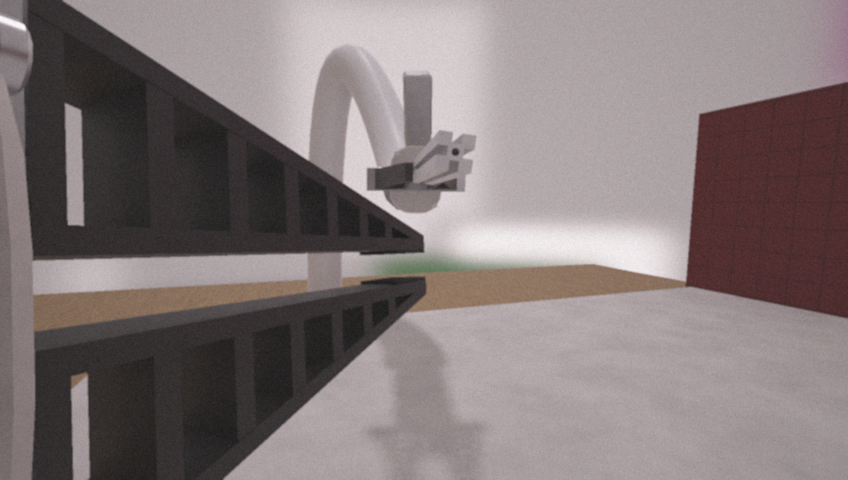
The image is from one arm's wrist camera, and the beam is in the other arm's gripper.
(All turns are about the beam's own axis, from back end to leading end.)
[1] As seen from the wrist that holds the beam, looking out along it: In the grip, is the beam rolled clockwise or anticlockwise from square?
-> Anticlockwise

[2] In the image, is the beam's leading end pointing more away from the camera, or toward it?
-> Toward

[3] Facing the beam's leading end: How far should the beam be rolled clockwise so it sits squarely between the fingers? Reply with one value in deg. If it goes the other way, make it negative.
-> -7
